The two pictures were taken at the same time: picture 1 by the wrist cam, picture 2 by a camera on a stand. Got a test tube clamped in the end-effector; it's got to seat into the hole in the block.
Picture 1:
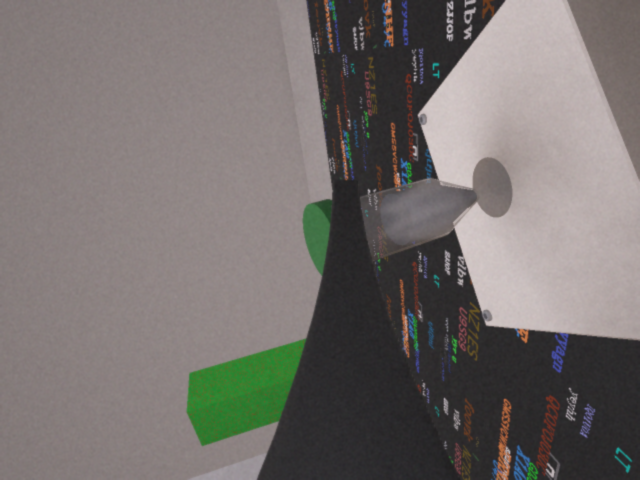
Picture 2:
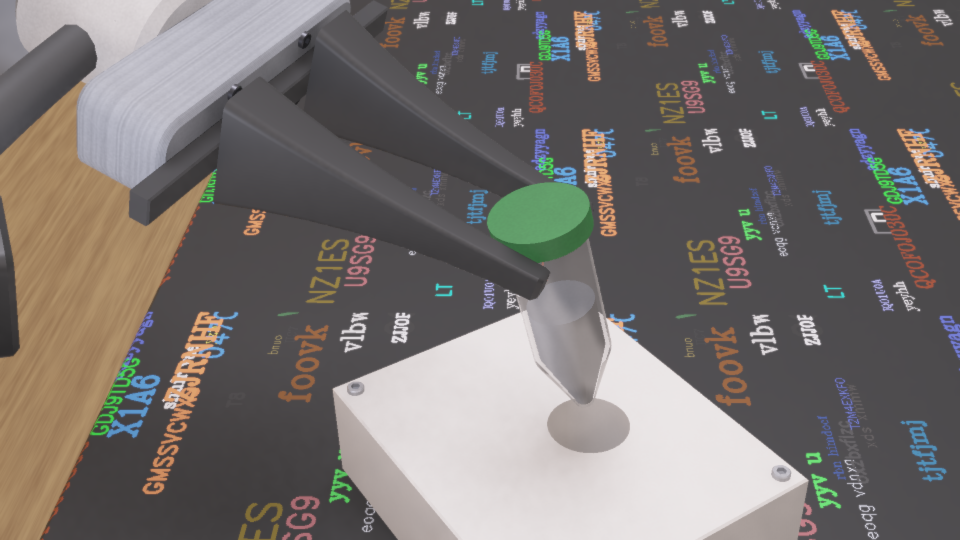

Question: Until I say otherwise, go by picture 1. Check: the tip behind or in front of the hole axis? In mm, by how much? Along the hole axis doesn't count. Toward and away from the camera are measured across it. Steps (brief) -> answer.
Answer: Picture 1: tip at (473, 195), hole at (490, 187)
Picture 2: tip at (585, 400), hole at (588, 424)
Let g be the gap along the axis, d the offset away from picture 1's camera, and s the offset downward in picture 1
s ≈ 1.3 mm
In picture 1 it looks 6.7 mm out along the axis: 0.82 g + 0.57 d = 6.7
In picture 2 it looks -1.3 mm across the axis (right is positive): 0.87 d - 0.49 s = -1.3
Solving: g = 8.7 mm, d = -0.8 mm
So: in front, 0.8 mm
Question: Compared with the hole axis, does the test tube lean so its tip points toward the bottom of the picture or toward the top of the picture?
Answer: up
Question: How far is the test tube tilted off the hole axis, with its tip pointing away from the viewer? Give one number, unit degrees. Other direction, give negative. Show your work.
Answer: If it were straight, the test tube would be seen about 58° from end-on
It's seen about 46° from end-on
Its tail end leans 58 - 46 = 12° toward the viewer, so its tip points away from the viewer
So: 12
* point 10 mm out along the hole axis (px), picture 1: (469, 193)
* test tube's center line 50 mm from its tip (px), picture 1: (369, 227)
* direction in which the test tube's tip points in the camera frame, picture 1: [0.89, -0.27, 0.36]
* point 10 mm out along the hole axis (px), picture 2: (589, 399)
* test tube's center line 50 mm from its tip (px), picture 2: (552, 270)
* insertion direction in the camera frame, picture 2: [0.02, 0.82, 0.57]
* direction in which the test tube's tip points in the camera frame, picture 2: [0.23, 0.78, 0.59]
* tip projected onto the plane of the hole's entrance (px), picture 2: (584, 422)
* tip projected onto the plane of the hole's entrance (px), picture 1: (492, 190)
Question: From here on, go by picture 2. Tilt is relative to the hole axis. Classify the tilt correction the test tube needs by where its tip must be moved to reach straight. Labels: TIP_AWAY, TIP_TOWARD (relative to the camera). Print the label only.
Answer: TIP_TOWARD
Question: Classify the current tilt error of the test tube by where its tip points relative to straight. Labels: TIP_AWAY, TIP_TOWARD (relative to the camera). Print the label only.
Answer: TIP_AWAY
